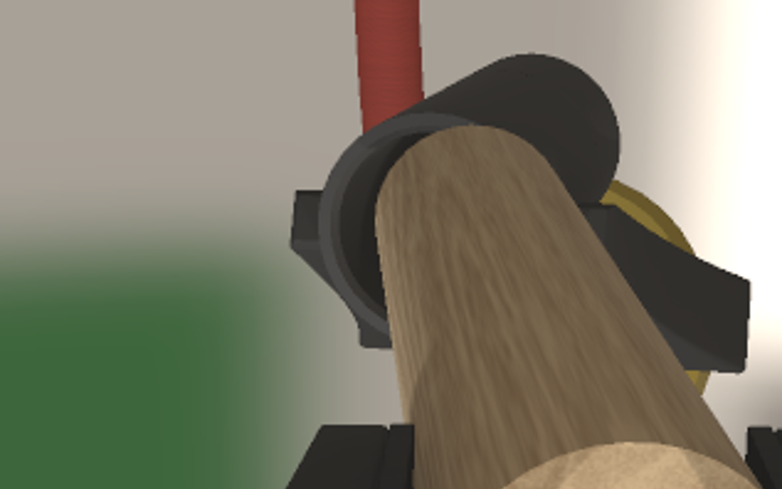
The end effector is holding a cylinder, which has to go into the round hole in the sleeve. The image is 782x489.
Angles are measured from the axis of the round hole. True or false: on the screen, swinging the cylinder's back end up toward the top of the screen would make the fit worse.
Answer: False
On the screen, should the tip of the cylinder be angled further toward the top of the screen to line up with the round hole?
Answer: No
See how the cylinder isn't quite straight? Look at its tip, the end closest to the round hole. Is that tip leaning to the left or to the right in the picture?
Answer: Left
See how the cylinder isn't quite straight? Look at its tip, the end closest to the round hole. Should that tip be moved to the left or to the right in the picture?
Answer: Right
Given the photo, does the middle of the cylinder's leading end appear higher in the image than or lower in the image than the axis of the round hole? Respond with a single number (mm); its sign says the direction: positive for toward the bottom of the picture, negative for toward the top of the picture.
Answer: -6.8
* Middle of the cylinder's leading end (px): (470, 219)
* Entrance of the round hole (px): (432, 232)
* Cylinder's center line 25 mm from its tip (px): (489, 268)
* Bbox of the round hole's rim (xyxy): [337, 133, 530, 328]
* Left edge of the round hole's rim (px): (336, 227)
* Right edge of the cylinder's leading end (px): (565, 216)
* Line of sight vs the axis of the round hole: 19.0°
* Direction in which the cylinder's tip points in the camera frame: [-0.09, -0.32, 0.94]
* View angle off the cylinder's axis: 16.5°
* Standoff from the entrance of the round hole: 18.4 mm
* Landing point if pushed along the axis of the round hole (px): (495, 196)
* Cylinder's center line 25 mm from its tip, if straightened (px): (431, 258)
